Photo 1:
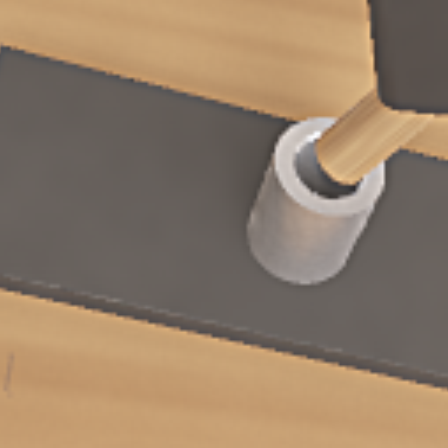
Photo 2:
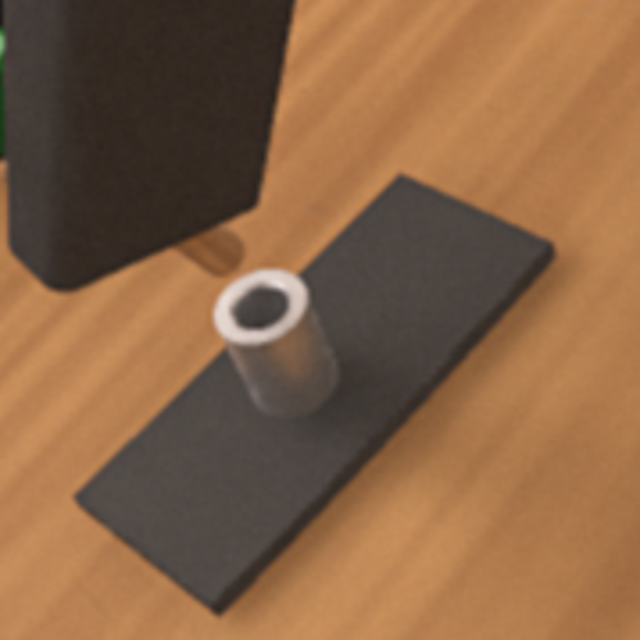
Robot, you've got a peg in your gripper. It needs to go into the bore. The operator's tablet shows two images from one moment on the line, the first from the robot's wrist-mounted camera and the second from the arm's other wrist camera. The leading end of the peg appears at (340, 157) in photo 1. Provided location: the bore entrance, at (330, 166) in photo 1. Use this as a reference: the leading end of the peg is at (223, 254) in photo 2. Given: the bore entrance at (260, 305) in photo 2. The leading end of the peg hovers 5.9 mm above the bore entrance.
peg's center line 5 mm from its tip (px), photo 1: (377, 126)
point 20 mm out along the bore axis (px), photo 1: (391, 26)
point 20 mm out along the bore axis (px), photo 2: (193, 162)
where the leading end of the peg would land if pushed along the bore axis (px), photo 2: (241, 293)
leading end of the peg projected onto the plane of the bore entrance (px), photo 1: (323, 194)
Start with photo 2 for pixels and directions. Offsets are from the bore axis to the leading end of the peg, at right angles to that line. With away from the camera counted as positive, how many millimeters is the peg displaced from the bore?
3 mm
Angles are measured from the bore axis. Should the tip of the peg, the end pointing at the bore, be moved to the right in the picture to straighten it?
No
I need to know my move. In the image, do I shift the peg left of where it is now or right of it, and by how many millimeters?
Right of it, 1 mm
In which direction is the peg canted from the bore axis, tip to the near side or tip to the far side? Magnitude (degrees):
16° to the far side
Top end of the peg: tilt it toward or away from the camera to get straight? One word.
away
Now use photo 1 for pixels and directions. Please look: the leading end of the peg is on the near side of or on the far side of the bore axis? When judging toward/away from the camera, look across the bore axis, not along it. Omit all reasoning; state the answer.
near side
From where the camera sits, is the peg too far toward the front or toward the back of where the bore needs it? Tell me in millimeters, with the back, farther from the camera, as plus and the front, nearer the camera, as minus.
-3 mm
